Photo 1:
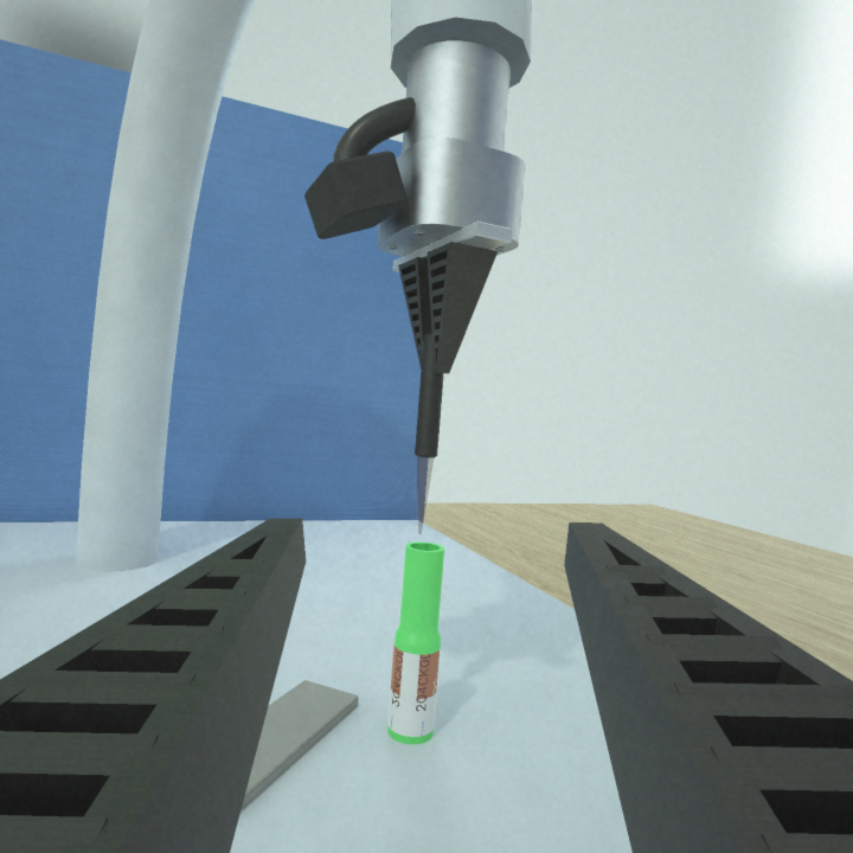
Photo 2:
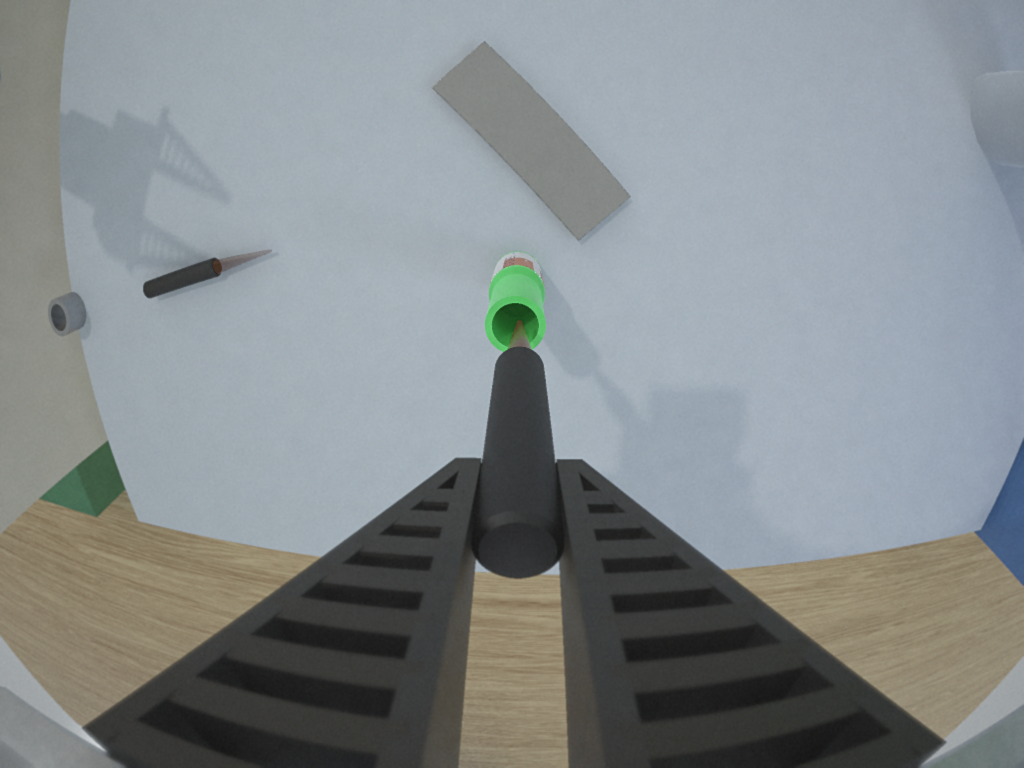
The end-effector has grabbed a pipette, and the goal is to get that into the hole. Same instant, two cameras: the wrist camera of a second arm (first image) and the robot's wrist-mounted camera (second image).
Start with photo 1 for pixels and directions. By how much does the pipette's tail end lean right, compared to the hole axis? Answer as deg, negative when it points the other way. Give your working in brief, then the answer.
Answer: Tip at (419, 533)
50 mm back along its center line: (427, 435)
If it were straight, that would be at (427, 435)
The difference has a component of 0.1 px left
At about 1.99 px/mm, that's 0.1 / 1.99 = 0.1 mm
Its tail end leans asin(0.1 / 50) = 0° that way
Answer: 0

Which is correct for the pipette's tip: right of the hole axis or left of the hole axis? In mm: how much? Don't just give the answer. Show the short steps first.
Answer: Tip at (419, 533), hole at (425, 546)
Gap along the axis ≈ 6.7 mm
Pushed straight in, it lands at (418, 546)
Its miss has a component of 6.4 px left
Scale that way ≈ 1.97 px/mm
Offset = 6.4 / 1.97 = 3.2 mm
Answer: left, 3.2 mm

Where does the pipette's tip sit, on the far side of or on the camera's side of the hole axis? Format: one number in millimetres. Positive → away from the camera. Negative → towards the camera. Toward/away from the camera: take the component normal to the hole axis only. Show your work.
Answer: Photo 1: tip at (419, 533), hole at (425, 546)
Photo 2: tip at (519, 322), hole at (515, 325)
Let g be the gap along the axis, d the offset away from photo 1's camera, and s the offset to the right in photo 1
s ≈ -3.2 mm
In photo 1 it looks 6.5 mm out along the axis: 0.97 g + 0.24 d = 6.5
In photo 2 it looks 1.3 mm across the axis (right is positive): 0.92 d - 0.39 s = 1.3
Solving: g = 6.7 mm, d = 0.1 mm
Answer: 0.1
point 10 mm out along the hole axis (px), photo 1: (426, 527)
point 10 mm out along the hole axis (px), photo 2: (514, 334)
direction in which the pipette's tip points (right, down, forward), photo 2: [0.02, -0.39, 0.92]
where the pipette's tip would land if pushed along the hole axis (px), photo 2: (519, 317)
